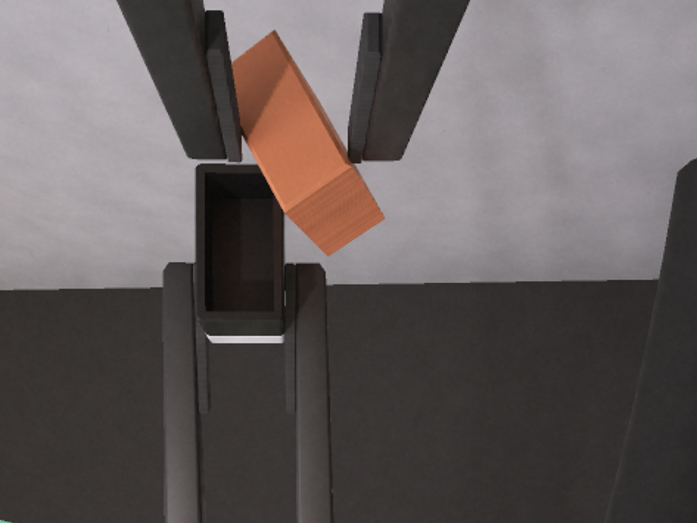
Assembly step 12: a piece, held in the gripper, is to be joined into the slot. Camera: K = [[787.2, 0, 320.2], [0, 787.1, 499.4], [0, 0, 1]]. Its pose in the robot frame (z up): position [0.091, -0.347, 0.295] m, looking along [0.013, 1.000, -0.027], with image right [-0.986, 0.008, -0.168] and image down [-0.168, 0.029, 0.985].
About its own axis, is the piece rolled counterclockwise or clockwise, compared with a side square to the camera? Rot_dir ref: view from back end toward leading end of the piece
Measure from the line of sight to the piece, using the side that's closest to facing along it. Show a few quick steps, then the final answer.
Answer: Across its leading end, its midline runs from (300, 197) to (350, 163)
Square to the camera, that would run from (302, 200) to (348, 159)
So it's rolled about 8° clockwise
=> Clockwise
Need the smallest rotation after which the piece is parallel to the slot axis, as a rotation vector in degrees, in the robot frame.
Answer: [3, -1, -18]
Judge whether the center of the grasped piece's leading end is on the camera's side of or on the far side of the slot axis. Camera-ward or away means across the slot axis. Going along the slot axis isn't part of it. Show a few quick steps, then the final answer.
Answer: Leading end at (324, 180), slot at (239, 242)
Gap along the axis ≈ 6.4 mm
Pushed straight in, it lands at (323, 193)
Its miss has a component of 44.5 px away from the camera
Scale that way ≈ 5.16 px/mm
Offset = 44.5 / 5.16 = 8.6 mm
=> Far side
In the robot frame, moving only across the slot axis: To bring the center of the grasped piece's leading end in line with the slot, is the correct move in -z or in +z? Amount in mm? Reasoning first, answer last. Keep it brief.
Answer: Move right ≈ -17.0 mm, along [-0.97, 0.03, -0.23]
Move away from the camera ≈ -8.6 mm, along [0.23, -0.04, -0.97]
z: -17.0 × -0.23 + -8.6 × -0.97 = 12.3 mm
=> +z, 12.3 mm
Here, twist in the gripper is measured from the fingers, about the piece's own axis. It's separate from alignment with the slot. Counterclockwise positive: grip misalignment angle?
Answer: +29°
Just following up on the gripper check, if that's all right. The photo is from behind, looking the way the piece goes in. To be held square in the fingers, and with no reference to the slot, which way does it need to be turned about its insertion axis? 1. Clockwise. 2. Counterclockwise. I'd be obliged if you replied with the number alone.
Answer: 1
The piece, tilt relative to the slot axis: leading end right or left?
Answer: Right
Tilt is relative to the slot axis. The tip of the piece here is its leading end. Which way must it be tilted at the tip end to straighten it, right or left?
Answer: left
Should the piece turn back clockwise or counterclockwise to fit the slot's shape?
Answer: clockwise
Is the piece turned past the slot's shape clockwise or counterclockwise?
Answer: counterclockwise
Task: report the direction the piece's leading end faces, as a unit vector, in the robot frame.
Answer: [-0.27, 0.96, -0.09]
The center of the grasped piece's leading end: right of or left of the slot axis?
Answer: Right
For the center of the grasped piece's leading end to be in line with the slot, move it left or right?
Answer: Left
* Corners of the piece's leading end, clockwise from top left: (270, 143), (319, 108), (381, 218), (330, 252)
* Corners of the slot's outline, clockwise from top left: (204, 172), (273, 173), (273, 311), (205, 311)
